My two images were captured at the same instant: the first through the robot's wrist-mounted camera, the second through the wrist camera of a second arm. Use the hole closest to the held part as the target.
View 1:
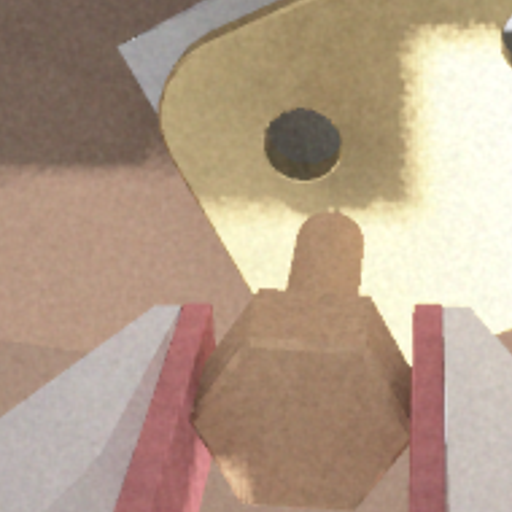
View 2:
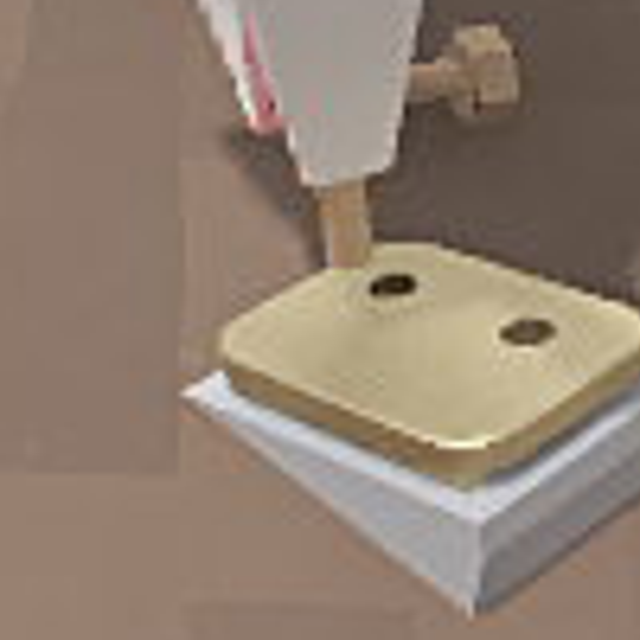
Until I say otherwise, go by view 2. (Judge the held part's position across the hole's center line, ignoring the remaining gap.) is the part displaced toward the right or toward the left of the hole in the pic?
toward the left

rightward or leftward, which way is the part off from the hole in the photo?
leftward

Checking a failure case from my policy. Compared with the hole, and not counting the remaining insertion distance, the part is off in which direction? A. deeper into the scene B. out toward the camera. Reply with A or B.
B

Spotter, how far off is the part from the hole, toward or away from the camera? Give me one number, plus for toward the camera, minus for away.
+4.7 mm

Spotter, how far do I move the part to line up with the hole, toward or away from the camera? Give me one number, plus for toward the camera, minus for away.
-4.7 mm
